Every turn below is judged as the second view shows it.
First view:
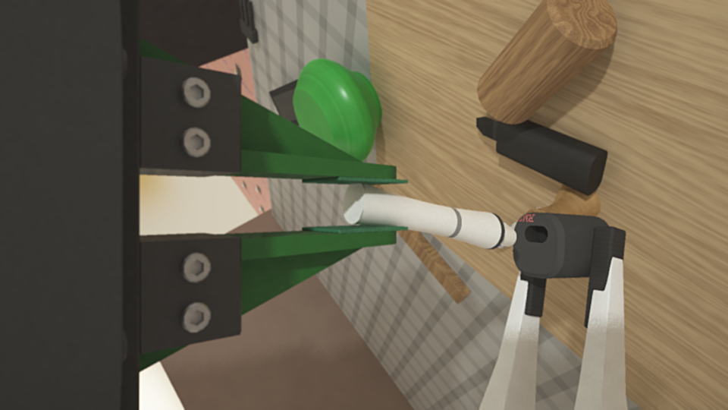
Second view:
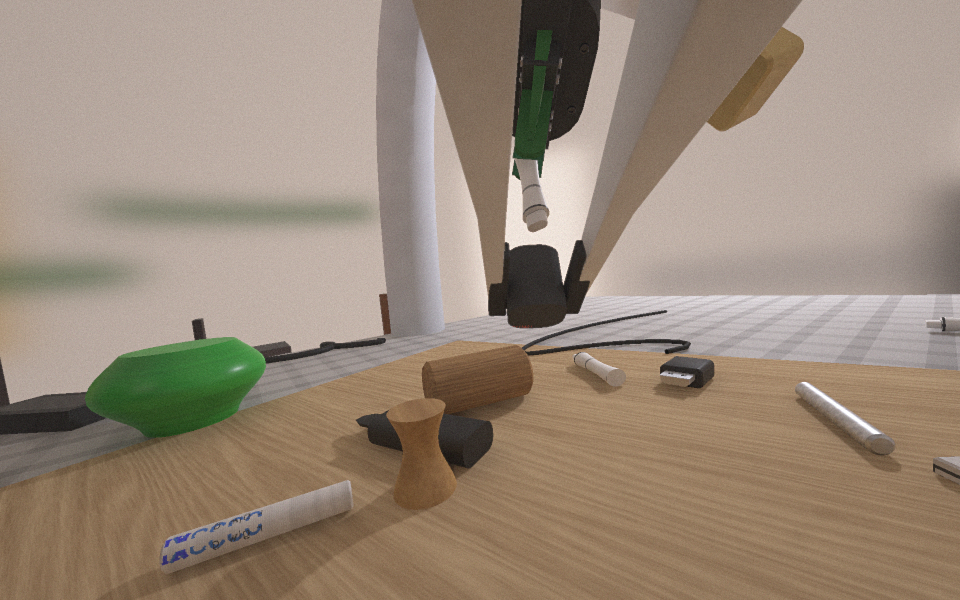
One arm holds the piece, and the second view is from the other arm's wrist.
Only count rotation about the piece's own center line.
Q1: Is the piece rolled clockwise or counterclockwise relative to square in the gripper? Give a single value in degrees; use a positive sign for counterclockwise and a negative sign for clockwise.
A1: 29
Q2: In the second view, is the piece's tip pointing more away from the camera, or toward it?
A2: toward
